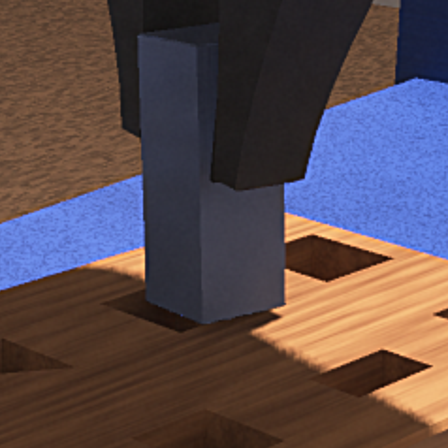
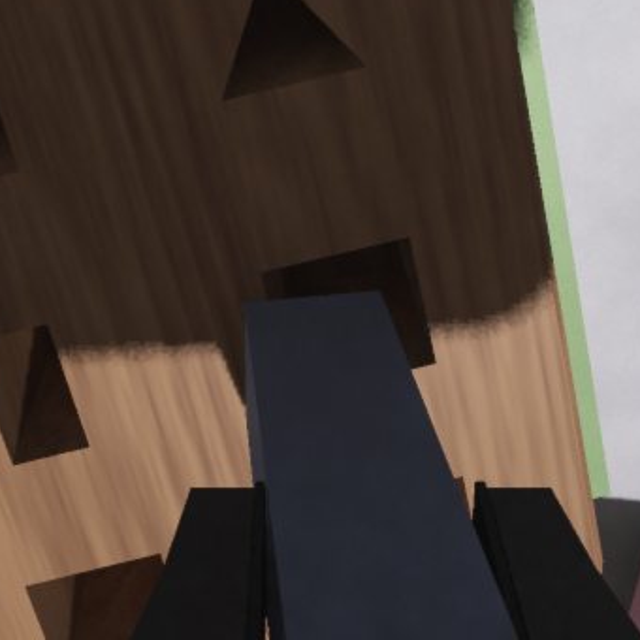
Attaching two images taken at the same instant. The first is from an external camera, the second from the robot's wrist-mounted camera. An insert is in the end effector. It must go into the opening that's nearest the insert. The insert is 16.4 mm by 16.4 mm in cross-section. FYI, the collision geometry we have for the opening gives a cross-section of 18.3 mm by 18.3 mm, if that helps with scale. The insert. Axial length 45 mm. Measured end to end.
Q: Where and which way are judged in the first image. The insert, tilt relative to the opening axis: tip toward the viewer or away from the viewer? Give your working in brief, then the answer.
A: If it were straight, the insert would be seen about 70° from end-on
It's seen about 73° from end-on
Its tail end leans 73 - 70 = 3° away from the viewer, so its tip points toward the viewer
Answer: toward
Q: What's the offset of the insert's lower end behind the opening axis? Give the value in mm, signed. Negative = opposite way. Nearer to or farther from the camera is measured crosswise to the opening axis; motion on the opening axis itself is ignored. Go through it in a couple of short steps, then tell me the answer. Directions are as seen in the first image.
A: The first image: tip at [215, 304], opening at [178, 304]
The second image: tip at [312, 354], opening at [350, 319]
Let g be the gap along the axis, d the offset away from the first image's camera, and s the offset to the right in the first image
s ≈ 6.1 mm
In the first image it looks 0.2 mm out along the axis: 0.94 g + 0.34 d = 0.2
In the second image it looks -5.4 mm across the axis (right is positive): 0.69 d - 0.72 s = -5.4
Solving: g = 0.7 mm, d = -1.5 mm
Answer: -1.5
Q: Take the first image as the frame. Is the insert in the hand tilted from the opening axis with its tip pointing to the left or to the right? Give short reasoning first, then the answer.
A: Tip at [215, 304]
30 mm back along its center line: [211, 125]
If it were straight, that would be at [221, 127]
The difference has a component of 10.1 px to the left
At about 6.29 px/mm, that's 10.1 / 6.29 = 1.6 mm
Its tail end leans asin(1.6 / 30) = 3° that way, so its tip points to the right
Answer: right
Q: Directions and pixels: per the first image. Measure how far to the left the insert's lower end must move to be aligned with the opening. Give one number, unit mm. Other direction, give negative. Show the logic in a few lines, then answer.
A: Tip at [215, 304], opening at [178, 304]
Gap along the axis ≈ 0.8 mm
Pushed straight in, it lands at [215, 309]
Its miss has a component of 36.9 px to the right
Scale that way ≈ 6.08 px/mm
Offset = 36.9 / 6.08 = 6.1 mm
Answer: 6.1
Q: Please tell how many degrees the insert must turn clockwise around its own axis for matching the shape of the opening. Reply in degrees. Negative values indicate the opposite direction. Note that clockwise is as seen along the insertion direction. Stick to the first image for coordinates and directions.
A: -13
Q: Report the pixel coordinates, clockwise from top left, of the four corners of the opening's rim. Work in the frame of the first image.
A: [99, 303], [176, 278], [256, 306], [180, 332]
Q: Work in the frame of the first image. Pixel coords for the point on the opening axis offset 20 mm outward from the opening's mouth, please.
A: [181, 188]
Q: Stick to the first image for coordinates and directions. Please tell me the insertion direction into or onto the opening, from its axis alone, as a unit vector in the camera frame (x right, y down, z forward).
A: [-0.01, 0.94, 0.34]
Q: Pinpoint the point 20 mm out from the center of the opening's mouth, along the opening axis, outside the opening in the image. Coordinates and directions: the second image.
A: [377, 454]
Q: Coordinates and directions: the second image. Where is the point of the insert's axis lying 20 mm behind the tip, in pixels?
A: [345, 495]
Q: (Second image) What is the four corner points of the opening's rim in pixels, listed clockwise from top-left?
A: [260, 272], [409, 236], [436, 363], [293, 398]
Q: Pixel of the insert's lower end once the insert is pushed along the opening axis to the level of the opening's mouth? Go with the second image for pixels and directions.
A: [311, 349]
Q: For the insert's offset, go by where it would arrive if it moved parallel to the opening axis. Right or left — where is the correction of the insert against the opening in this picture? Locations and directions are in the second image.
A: Right
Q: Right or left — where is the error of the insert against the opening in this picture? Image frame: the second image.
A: Left
